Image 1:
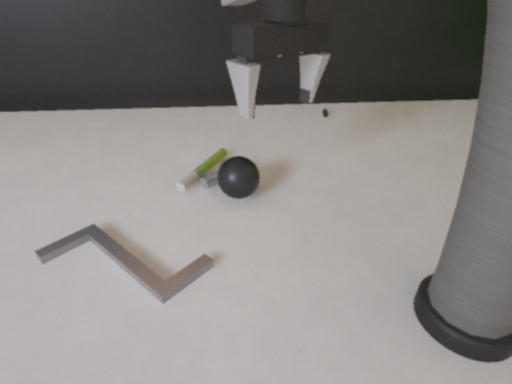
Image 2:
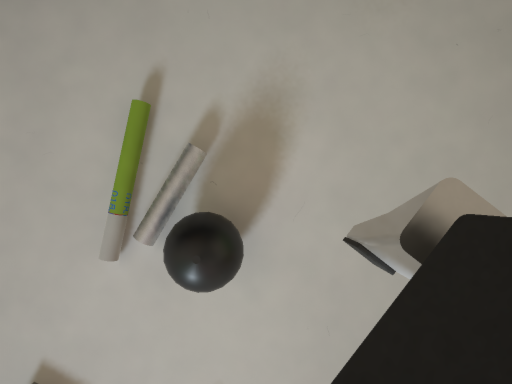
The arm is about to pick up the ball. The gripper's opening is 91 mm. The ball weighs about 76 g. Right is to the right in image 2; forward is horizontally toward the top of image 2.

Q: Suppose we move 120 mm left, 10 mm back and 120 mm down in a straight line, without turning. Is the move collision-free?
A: No
